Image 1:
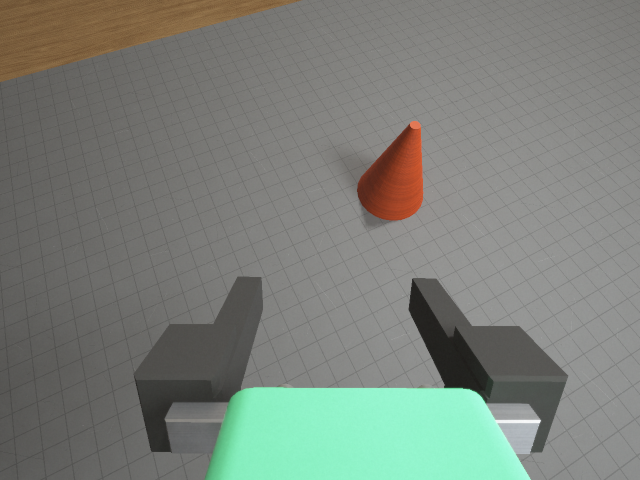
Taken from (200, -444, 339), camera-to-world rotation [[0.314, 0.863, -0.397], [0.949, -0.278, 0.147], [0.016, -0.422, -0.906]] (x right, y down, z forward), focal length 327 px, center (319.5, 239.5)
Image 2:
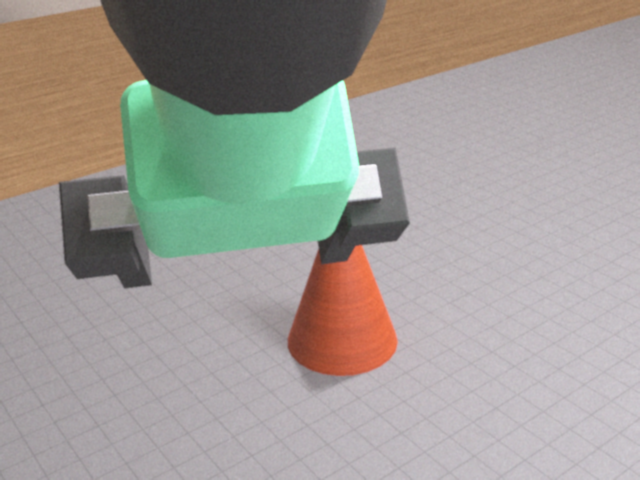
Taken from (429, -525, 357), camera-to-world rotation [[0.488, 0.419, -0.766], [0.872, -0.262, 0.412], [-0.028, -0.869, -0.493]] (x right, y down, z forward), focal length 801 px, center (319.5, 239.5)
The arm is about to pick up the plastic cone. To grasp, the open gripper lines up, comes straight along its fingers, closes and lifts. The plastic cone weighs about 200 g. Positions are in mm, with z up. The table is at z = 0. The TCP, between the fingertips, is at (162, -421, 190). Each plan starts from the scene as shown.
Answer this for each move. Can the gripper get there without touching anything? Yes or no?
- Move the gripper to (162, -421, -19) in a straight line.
No
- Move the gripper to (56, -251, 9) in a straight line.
No
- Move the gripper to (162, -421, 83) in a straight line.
Yes
